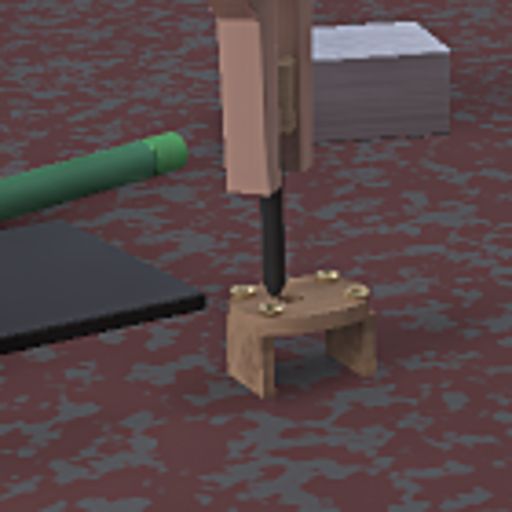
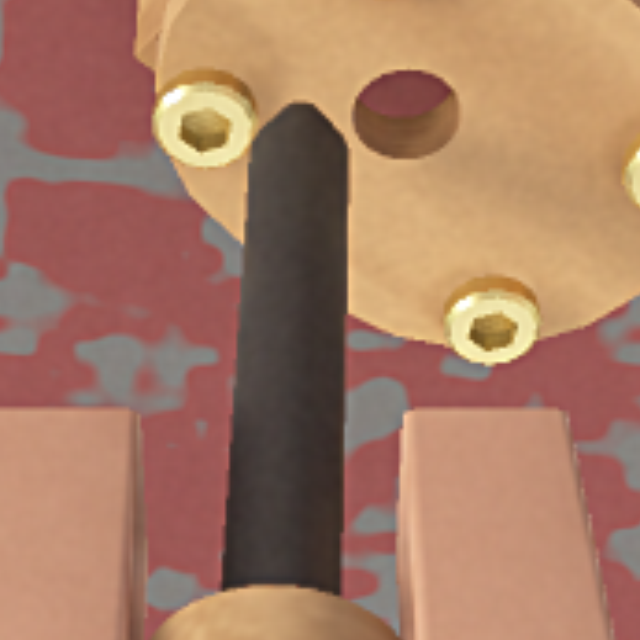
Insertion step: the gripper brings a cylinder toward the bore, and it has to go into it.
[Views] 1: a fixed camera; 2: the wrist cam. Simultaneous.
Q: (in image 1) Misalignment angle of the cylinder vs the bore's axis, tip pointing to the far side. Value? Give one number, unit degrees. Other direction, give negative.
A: 2
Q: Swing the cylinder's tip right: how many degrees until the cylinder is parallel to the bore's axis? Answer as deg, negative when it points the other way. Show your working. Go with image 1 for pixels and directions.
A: Tip at (274, 295)
20 mm back along its center line: (272, 210)
If it were straight, that would be at (272, 209)
The difference has a component of 0.4 px left
At about 4.58 px/mm, that's 0.4 / 4.58 = 0.1 mm
Its rear end leans asin(0.1 / 20) = 0° that way
Final answer: 0
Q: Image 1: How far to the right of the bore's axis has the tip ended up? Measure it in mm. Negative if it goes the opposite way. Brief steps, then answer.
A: Tip at (274, 295), bore at (290, 298)
Gap along the axis ≈ 2.3 mm
Pushed straight in, it lands at (275, 305)
Its miss has a component of 15.6 px left
Scale that way ≈ 4.49 px/mm
Offset = 15.6 / 4.49 = 3.5 mm
Final answer: -3.5
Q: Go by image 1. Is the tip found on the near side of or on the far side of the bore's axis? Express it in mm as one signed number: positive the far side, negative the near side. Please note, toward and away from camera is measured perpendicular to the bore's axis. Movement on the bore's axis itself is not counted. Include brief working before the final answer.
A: Image 1: tip at (274, 295), bore at (290, 298)
Image 2: tip at (301, 119), bore at (406, 115)
Let g be the gap along the axis, d the offset away from image 1's camera, and s the offset to the right in image 1
s ≈ -3.5 mm
In image 1 it looks 0.7 mm out along the axis: 0.95 g + 0.32 d = 0.7
In image 2 it looks -5.5 mm across the axis (right is positive): 0.96 d + 0.3 s = -5.5
Solving: g = 2.3 mm, d = -4.6 mm
Final answer: -4.6
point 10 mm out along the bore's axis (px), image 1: (289, 256)
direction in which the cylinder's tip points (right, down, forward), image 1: [0.03, 0.95, 0.32]
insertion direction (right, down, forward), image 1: [0.03, 0.96, 0.29]
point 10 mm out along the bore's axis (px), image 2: (414, 230)
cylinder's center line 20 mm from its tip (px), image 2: (290, 374)
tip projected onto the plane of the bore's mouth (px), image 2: (300, 94)
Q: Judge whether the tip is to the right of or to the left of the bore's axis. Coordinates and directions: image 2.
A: left
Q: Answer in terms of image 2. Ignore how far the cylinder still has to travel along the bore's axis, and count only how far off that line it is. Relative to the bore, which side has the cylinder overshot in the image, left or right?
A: Left
